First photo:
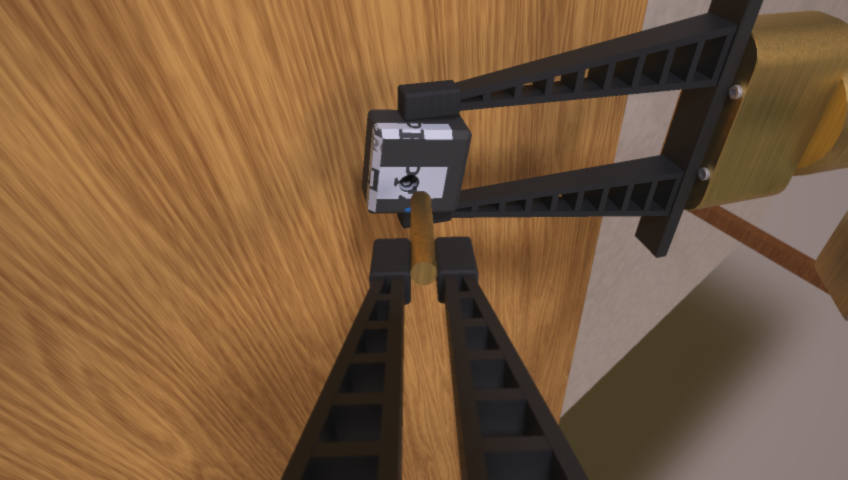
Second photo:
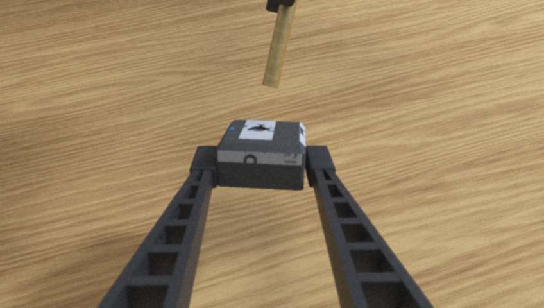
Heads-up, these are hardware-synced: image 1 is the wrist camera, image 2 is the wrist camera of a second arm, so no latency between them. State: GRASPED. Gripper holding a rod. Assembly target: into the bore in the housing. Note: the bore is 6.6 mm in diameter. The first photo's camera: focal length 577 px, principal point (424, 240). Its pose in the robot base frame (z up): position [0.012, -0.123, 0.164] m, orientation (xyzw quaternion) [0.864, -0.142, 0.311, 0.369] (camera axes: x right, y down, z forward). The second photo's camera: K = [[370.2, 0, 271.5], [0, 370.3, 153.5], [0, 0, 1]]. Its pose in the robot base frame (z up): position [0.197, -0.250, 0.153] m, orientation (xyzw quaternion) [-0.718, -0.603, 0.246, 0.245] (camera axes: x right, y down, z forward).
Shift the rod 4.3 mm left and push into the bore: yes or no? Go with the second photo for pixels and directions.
No. Tilt the rod's back end 12° left and 13° towards the camera, pivoting on its tip. Then make that move, and push it straight in.
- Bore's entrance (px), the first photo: (409, 184)
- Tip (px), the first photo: (420, 200)
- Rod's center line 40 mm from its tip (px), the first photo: (423, 264)
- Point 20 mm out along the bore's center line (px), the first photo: (423, 219)
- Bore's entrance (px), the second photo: (258, 128)
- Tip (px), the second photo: (269, 86)
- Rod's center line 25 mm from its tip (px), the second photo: (285, 17)
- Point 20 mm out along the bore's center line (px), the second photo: (258, 75)
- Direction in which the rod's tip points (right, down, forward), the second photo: [-0.22, 0.96, 0.16]
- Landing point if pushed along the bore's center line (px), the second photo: (269, 128)
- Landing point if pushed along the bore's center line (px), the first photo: (409, 172)

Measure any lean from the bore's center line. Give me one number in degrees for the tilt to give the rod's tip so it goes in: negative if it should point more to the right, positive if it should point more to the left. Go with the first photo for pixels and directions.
+7°

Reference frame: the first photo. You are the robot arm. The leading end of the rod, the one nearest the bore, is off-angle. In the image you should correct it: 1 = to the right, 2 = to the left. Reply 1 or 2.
2
